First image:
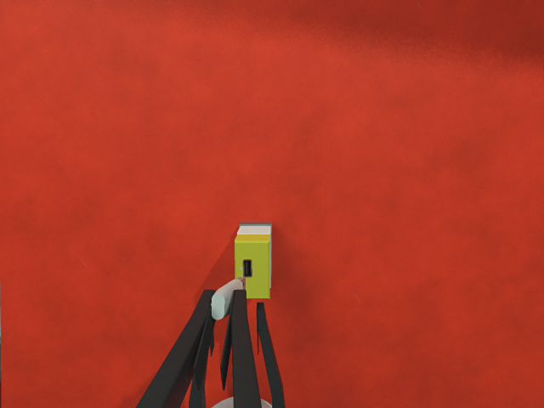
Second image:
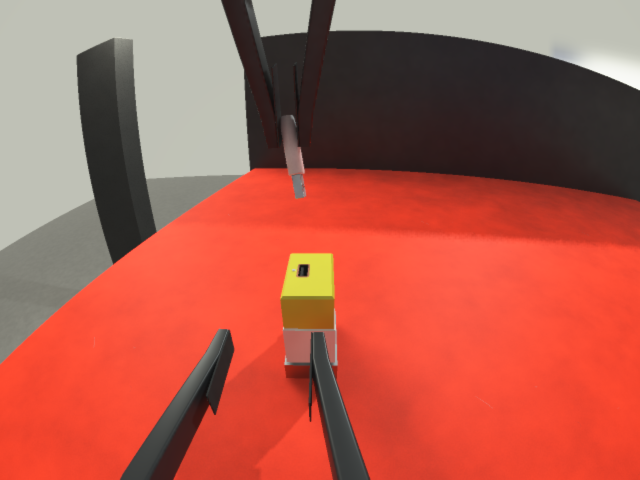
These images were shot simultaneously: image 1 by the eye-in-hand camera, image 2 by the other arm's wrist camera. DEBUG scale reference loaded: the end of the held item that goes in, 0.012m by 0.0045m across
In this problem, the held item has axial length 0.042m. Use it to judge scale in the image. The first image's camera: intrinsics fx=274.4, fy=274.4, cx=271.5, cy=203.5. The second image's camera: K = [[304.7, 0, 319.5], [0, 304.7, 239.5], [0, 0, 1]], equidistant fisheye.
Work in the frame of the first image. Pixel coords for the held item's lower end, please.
(242, 287)
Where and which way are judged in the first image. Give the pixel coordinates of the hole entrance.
(247, 268)
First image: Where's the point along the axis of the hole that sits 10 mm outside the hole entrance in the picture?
(246, 273)
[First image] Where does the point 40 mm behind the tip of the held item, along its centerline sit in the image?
(219, 305)
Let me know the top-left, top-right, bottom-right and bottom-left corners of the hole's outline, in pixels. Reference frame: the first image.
(244, 260), (250, 260), (251, 276), (244, 276)
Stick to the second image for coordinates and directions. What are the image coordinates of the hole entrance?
(303, 270)
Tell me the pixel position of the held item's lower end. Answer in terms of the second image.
(301, 197)
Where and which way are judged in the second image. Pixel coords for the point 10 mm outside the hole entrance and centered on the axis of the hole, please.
(302, 254)
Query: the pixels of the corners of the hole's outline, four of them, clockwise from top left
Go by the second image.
(299, 264), (308, 264), (307, 276), (297, 276)
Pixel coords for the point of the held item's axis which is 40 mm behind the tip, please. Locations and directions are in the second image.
(287, 121)
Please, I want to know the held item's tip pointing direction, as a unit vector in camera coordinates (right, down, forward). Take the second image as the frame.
[0.17, 0.97, 0.19]
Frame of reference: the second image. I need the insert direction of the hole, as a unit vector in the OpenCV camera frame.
[0.02, 0.90, 0.43]
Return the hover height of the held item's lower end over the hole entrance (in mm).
40.4 mm
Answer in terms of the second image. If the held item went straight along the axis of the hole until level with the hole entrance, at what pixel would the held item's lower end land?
(304, 266)
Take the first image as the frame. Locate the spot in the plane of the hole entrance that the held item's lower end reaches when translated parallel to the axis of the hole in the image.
(247, 262)
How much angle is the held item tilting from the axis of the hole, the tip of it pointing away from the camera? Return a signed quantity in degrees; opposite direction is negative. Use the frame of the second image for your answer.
-14
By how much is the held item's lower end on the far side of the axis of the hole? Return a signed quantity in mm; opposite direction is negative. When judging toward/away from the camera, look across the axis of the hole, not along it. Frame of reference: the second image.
4.4
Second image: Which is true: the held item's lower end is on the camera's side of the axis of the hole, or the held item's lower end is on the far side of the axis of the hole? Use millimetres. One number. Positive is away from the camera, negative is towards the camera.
4.4
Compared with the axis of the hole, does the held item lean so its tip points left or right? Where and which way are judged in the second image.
right
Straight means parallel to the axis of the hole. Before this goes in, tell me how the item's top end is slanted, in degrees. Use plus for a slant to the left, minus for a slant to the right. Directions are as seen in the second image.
+8°
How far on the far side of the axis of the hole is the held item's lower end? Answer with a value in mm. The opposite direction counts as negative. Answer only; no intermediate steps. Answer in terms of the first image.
-4.4
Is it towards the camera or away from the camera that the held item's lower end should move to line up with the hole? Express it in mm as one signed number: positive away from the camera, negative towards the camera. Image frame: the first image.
4.4
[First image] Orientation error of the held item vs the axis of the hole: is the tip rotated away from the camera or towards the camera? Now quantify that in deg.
away, 11°
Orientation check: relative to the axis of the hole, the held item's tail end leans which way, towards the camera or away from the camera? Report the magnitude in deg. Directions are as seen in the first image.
towards, 11°
